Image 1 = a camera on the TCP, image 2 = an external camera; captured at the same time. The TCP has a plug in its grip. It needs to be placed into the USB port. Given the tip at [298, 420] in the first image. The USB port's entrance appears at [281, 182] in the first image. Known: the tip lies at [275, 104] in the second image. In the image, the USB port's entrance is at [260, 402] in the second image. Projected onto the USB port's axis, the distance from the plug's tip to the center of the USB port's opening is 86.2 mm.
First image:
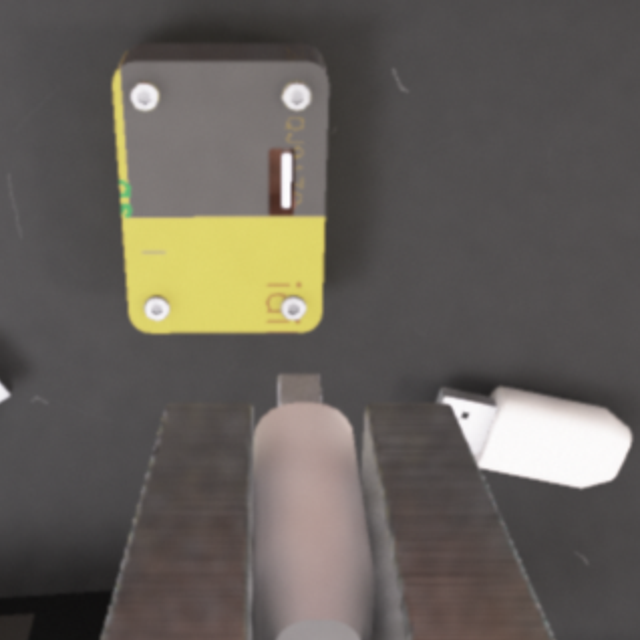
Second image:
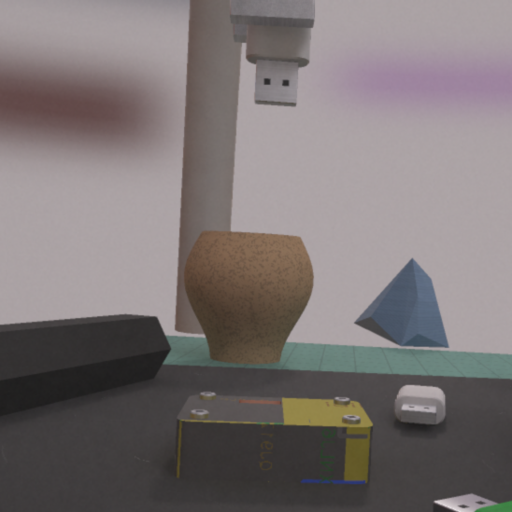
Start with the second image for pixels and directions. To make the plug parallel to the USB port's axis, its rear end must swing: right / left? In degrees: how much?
0°

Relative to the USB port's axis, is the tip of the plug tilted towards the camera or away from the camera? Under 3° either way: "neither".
neither

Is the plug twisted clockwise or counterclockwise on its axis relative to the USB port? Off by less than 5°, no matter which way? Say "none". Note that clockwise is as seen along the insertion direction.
none

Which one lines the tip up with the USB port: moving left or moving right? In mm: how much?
right, 0.1 mm
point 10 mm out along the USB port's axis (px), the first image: [282, 201]
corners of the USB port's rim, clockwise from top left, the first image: [268, 148], [295, 148], [294, 215], [268, 215]
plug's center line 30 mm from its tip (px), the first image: [309, 583]
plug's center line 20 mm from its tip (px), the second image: [278, 34]
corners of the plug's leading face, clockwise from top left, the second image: [254, 100], [296, 103], [296, 107], [254, 104]
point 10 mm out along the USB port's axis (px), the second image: [262, 367]
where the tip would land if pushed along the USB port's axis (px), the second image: [260, 402]
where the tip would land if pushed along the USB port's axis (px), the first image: [281, 182]
